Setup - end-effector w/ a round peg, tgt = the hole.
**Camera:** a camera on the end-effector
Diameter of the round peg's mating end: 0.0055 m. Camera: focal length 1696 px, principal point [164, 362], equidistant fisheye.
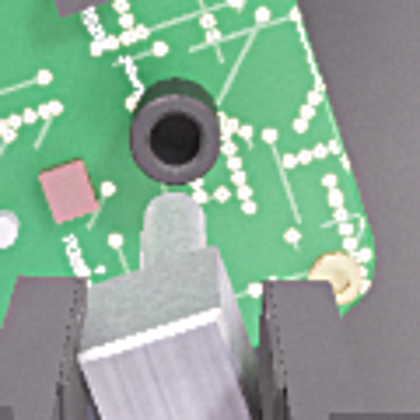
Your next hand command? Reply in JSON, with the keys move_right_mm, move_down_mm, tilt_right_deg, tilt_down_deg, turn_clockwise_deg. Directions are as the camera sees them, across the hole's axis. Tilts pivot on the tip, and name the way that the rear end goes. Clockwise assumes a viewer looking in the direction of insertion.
{"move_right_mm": 0.0, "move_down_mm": 0.1, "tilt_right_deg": 0, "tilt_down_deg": 0, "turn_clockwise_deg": 0}
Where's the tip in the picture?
[174, 221]
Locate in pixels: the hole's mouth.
[175, 141]
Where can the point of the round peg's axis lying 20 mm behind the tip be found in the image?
[173, 291]
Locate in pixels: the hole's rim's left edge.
[149, 141]
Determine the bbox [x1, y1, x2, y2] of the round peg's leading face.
[143, 192, 204, 251]
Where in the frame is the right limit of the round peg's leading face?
[204, 221]
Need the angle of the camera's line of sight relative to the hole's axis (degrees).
13 deg
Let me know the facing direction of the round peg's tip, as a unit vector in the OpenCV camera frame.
[0.01, -0.35, 0.94]
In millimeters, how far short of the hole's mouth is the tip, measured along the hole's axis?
Hard to tell from nearly end-on: about 16 to 35 mm. A look from the side would help.
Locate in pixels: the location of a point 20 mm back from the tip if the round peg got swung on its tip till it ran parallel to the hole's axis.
[172, 291]
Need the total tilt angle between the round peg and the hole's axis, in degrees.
0 deg
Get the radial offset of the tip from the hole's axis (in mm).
0 mm
